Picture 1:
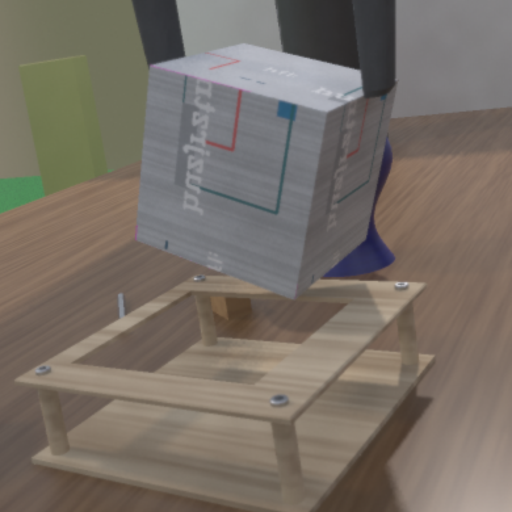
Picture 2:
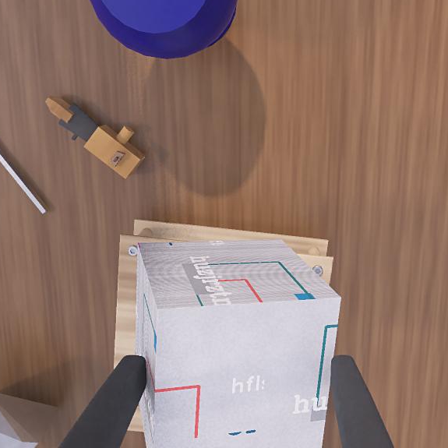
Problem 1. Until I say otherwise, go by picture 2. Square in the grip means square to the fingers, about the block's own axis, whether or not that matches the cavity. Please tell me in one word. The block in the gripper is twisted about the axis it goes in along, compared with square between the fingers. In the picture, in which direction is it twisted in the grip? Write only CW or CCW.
CW
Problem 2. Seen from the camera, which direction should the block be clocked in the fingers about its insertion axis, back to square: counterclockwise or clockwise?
counterclockwise
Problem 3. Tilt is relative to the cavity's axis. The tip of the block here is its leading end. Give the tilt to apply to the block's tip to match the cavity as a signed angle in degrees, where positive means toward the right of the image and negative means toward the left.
+19°
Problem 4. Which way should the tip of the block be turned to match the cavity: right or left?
Right
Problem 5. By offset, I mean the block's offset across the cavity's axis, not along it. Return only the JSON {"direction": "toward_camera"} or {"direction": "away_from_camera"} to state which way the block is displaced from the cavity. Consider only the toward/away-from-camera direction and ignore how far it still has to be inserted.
{"direction": "toward_camera"}
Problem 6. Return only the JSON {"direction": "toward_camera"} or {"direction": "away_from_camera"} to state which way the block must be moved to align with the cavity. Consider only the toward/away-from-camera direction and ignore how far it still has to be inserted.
{"direction": "away_from_camera"}
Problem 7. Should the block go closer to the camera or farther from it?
Farther
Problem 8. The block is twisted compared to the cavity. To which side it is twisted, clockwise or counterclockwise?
Counterclockwise
